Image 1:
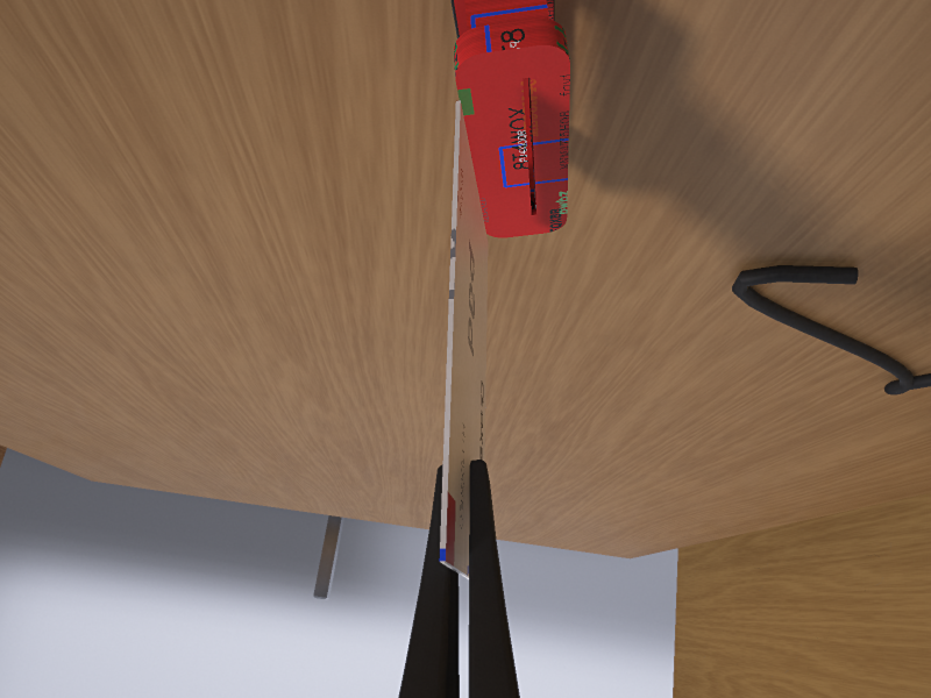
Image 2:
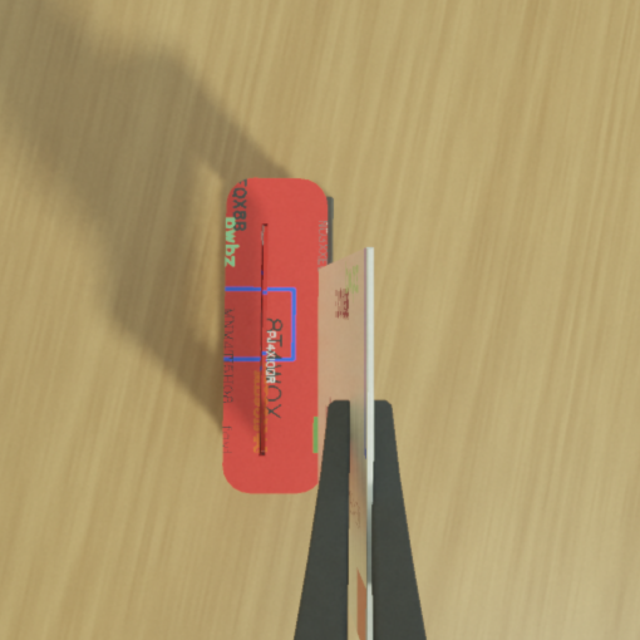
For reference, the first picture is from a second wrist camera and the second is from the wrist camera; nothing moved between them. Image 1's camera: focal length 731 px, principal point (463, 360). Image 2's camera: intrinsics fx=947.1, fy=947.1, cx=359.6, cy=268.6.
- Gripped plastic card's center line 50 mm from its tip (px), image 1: (469, 391)
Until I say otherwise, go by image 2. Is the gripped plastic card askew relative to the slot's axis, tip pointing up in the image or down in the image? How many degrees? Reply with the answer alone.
Up, 1 degree
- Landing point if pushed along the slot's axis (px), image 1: (470, 134)
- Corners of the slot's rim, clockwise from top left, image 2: (261, 227), (268, 227), (265, 452), (258, 452)
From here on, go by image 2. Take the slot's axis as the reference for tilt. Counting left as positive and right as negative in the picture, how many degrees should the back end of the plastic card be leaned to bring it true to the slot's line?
5°
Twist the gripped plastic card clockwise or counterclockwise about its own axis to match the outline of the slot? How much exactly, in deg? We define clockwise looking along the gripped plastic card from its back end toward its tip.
0 degrees
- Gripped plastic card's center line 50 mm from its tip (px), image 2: (342, 418)
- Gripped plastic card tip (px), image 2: (320, 390)
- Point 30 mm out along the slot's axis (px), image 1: (543, 265)
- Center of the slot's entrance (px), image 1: (530, 156)
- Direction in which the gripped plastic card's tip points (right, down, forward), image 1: [0.03, -0.94, 0.35]
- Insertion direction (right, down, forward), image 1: [-0.06, -0.93, 0.35]
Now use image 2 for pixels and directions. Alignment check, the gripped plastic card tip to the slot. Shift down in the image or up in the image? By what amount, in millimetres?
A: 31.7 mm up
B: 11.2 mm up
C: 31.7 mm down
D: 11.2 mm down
B
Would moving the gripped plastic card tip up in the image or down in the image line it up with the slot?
Up
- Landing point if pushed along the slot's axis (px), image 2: (320, 386)
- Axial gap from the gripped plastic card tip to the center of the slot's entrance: 12.8 mm
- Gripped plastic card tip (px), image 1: (474, 181)
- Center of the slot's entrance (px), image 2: (263, 339)
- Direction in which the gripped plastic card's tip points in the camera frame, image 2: [-0.12, 0.03, 0.99]
